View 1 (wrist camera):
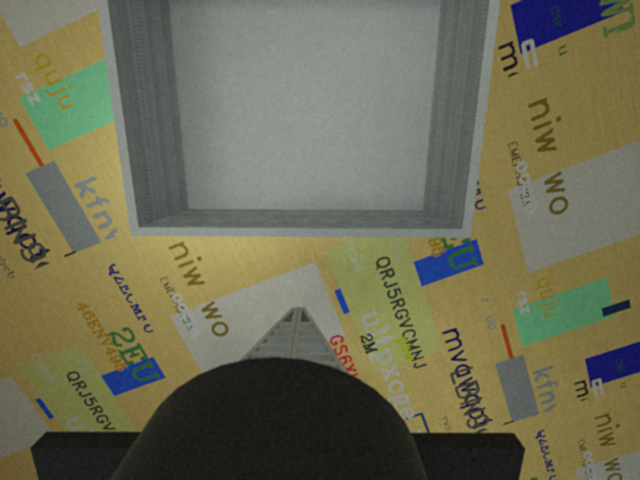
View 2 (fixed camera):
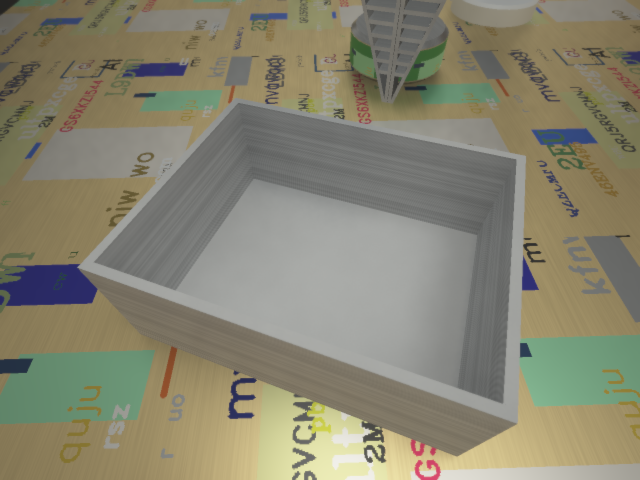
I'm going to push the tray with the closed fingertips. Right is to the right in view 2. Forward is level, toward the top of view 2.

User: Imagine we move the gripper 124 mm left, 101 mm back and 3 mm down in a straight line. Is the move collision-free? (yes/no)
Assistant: no
